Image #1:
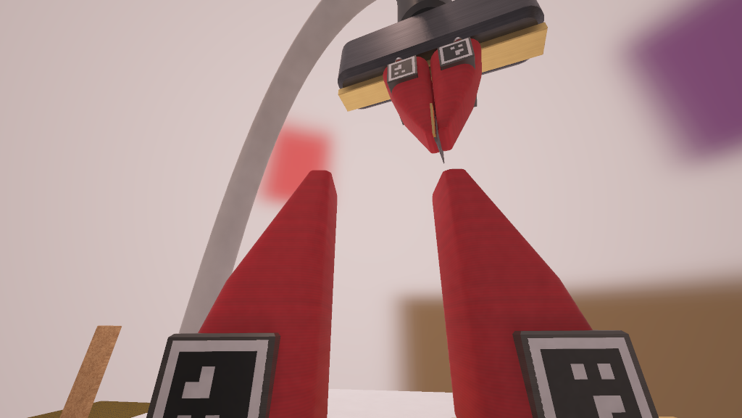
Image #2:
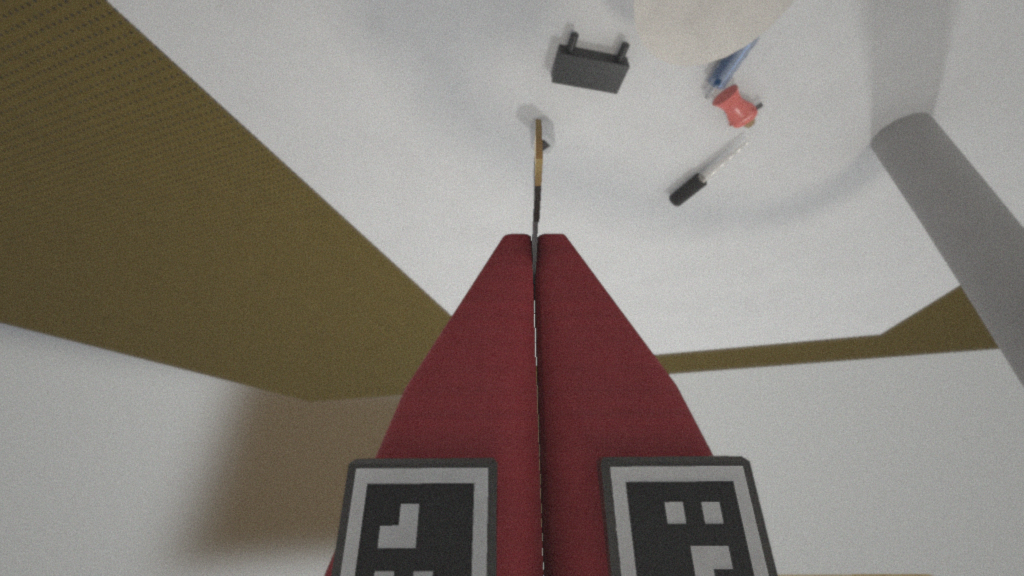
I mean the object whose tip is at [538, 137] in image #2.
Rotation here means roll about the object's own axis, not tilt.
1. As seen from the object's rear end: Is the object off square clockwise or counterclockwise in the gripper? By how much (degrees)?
Counterclockwise, 3 deg
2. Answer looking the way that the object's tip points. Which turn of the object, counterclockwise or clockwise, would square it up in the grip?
Clockwise
